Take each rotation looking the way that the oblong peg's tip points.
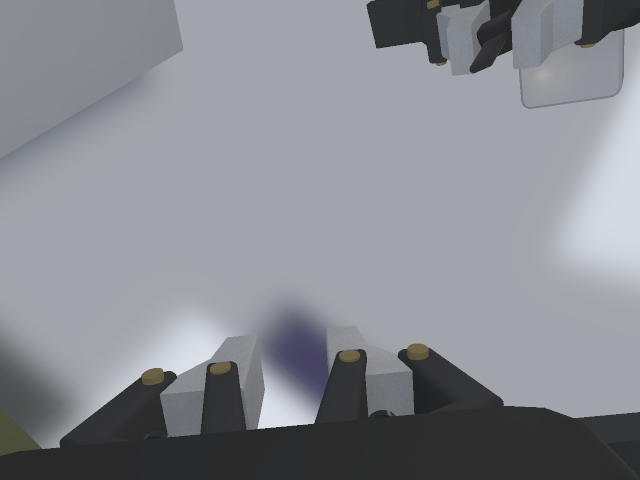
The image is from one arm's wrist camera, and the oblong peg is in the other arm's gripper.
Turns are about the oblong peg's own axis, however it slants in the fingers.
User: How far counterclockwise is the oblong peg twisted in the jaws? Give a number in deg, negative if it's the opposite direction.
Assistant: -18
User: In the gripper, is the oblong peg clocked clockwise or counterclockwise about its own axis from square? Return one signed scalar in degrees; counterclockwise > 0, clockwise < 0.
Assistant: -18
